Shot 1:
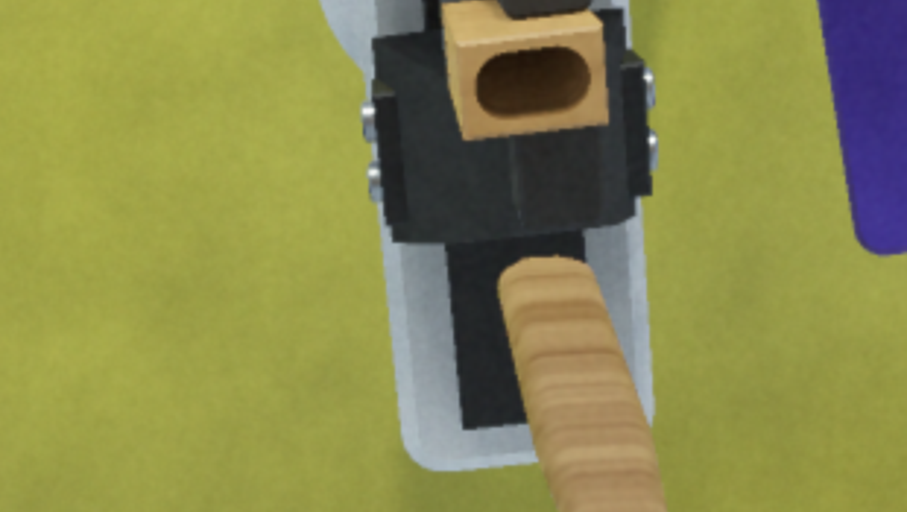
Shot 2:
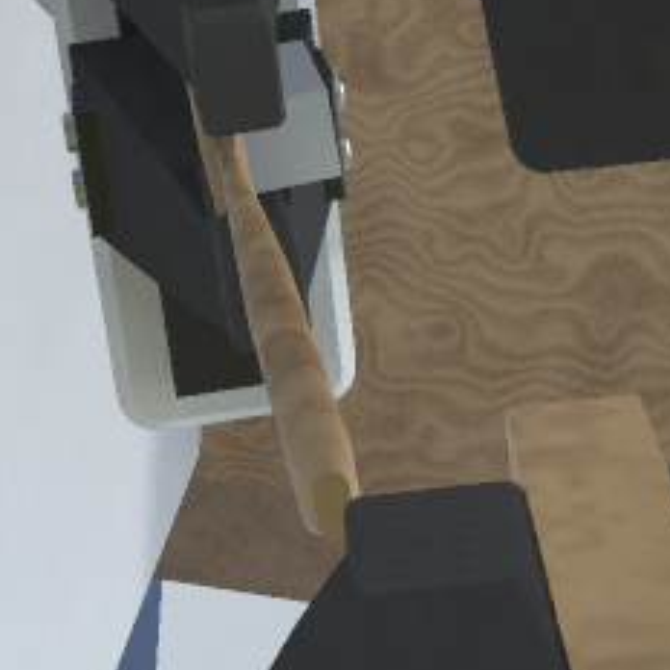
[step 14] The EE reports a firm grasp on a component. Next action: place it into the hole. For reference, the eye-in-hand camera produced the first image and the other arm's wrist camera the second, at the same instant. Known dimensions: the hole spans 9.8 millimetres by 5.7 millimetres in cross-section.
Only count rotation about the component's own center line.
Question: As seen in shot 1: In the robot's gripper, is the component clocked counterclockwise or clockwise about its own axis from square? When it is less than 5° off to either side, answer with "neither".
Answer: neither

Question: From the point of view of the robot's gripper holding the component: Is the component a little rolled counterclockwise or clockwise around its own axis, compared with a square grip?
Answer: Clockwise
